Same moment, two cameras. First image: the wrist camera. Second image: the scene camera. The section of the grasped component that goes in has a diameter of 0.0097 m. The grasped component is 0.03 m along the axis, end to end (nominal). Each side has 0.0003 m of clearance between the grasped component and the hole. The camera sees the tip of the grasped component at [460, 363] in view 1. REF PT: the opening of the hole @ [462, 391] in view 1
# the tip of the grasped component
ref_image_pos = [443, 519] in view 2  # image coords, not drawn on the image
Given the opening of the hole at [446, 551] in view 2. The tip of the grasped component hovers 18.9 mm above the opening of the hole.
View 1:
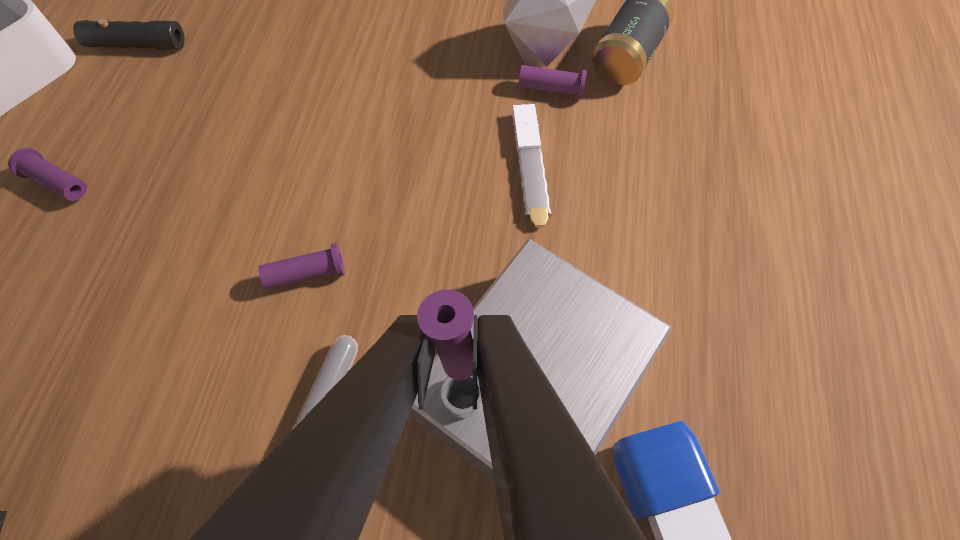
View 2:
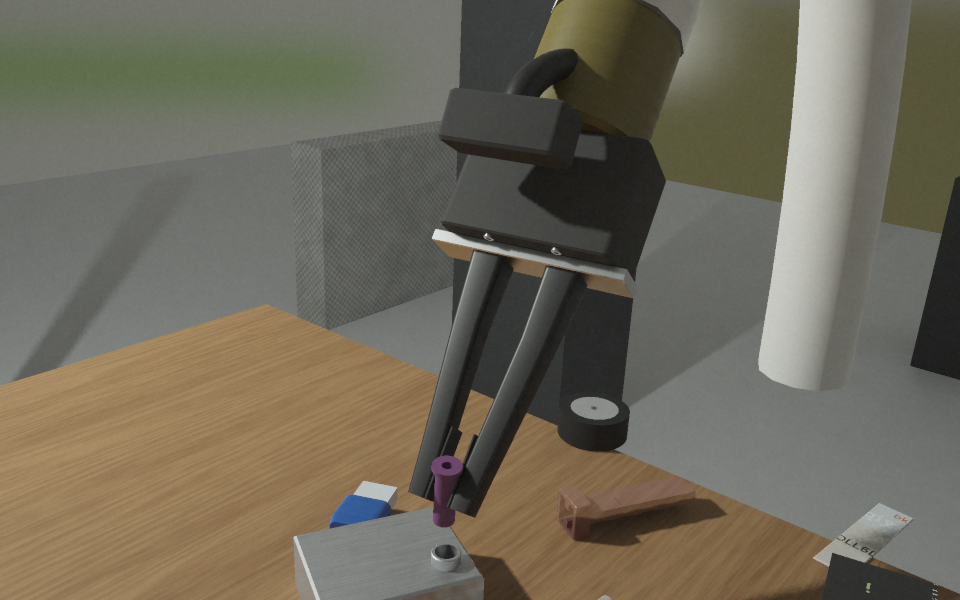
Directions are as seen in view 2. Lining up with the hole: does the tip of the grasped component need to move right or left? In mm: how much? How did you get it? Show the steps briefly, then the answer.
Tip at [443, 519], hole at [446, 551]
Gap along the axis ≈ 18.9 mm
Pushed straight in, it lands at [442, 555]
Its miss has a component of 3.4 px left
Scale that way ≈ 2.24 px/mm
Offset = 3.4 / 2.24 = 1.5 mm
Answer: right, 1.5 mm

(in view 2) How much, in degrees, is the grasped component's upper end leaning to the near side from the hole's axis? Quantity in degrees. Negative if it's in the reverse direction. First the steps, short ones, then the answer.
If it were straight, the grasped component would be seen about 55° from end-on
It's seen about 47° from end-on
Its upper end leans 55 - 47 = 8° to the near side, so its tip points to the far side
Answer: +8

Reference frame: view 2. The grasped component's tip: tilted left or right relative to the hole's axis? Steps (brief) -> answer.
Tip at [443, 519]
30 mm back along its center line: [447, 465]
If it were straight, that would be at [445, 460]
The difference has a component of 1.9 px right
At about 2.36 px/mm, that's 1.9 / 2.36 = 0.8 mm
Its upper end leans asin(0.8 / 30) = 2° that way, so its tip points left
Answer: left

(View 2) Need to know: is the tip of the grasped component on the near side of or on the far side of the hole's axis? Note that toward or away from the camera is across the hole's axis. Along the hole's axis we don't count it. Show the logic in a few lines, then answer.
View 2: tip at [443, 519], hole at [446, 551]
View 1: tip at [460, 363], hole at [462, 391]
Let g be the gap along the axis, d the offset away from view 2's camera, and s the offset to the right in view 2
s ≈ -1.5 mm
In view 2 it looks 13.4 mm out along the axis: 0.8 g + 0.61 d = 13.4
In view 1 it looks 7.6 mm out along the axis: 0.24 g - 0.88 d - 0.41 s = 7.6
Solving: g = 18.9 mm, d = -2.8 mm
Answer: near side
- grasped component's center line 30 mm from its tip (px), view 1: [445, 314]
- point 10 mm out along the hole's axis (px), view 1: [461, 383]
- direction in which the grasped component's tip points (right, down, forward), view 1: [0.09, 0.52, 0.85]
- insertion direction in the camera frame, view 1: [0.00, 0.44, 0.90]
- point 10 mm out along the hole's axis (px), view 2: [446, 532]
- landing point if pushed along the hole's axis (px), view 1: [462, 381]

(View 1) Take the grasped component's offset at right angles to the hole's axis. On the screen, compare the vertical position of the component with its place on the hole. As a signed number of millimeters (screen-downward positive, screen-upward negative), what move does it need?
+3.1 mm

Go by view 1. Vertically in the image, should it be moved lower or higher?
Lower
